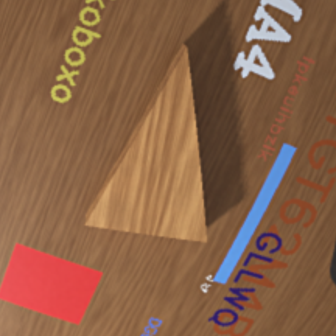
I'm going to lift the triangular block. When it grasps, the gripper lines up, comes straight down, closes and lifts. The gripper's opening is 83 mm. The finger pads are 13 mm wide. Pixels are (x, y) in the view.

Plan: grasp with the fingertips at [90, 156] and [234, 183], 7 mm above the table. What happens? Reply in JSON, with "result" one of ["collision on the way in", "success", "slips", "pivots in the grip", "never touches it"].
{"result": "success"}
